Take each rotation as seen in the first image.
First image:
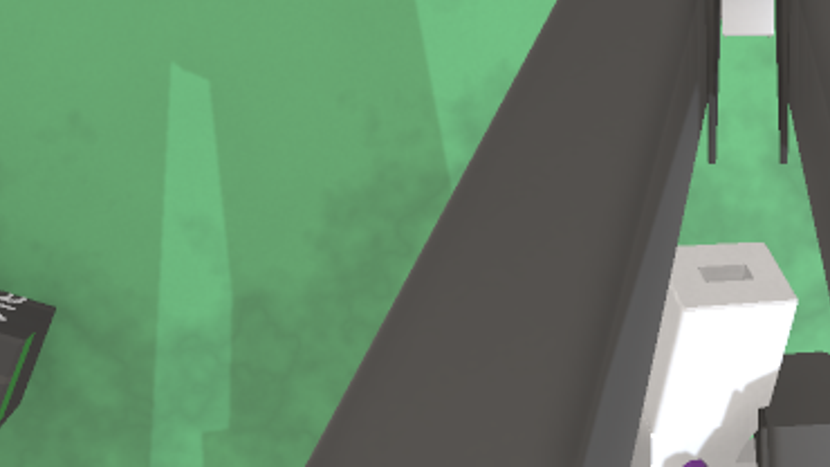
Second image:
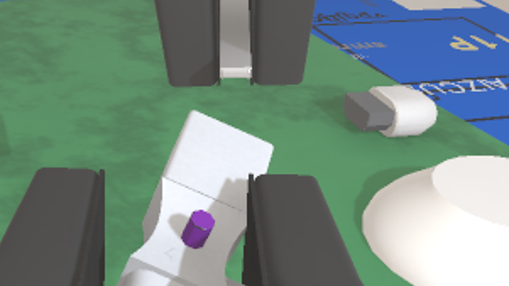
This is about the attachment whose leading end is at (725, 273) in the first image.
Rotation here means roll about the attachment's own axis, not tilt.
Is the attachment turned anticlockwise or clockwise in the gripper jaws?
Anticlockwise
